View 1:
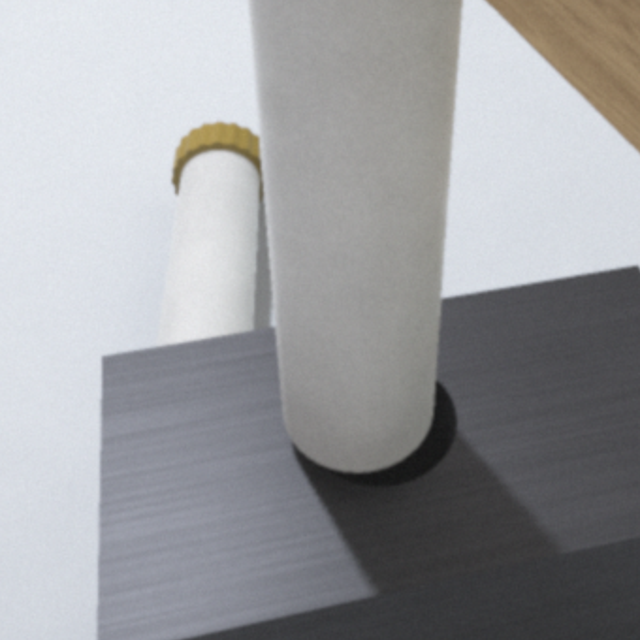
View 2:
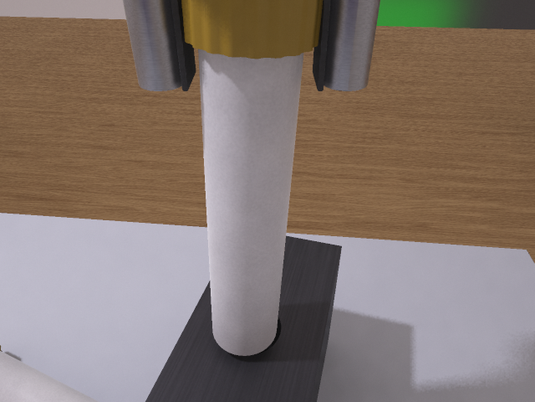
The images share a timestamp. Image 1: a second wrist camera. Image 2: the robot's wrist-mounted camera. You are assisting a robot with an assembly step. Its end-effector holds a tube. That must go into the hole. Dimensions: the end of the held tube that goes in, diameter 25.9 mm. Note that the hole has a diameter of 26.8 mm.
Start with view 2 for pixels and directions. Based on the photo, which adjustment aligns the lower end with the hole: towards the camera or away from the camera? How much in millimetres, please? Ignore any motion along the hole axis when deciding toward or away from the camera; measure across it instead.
Away, 3.4 mm

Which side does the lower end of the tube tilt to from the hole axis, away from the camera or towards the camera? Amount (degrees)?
Away, 0.3°

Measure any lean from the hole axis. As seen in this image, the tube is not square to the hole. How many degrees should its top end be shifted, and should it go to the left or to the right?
2.7 degrees, to the left

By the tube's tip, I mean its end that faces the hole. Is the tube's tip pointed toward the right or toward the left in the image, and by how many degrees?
Toward the left, 2.7°

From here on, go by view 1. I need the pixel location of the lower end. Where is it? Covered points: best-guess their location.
(358, 408)

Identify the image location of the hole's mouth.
(380, 419)

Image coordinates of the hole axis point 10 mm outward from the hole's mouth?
(380, 382)

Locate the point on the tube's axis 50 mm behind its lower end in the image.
(356, 195)

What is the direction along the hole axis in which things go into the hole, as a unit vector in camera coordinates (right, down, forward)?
[0.00, 0.81, 0.59]

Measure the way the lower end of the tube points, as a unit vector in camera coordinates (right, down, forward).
[-0.02, 0.78, 0.62]

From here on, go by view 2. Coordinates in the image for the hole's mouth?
(249, 326)

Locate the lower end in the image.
(244, 328)

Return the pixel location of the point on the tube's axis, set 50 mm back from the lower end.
(246, 235)

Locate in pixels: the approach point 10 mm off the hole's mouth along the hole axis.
(248, 310)

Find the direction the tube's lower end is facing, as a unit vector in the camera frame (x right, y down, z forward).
[-0.05, 0.81, 0.59]

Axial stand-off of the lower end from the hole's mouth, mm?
3.4 mm

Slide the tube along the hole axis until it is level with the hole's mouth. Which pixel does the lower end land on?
(245, 333)

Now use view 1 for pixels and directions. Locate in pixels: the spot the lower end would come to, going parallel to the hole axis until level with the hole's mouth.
(358, 420)

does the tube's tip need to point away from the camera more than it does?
no
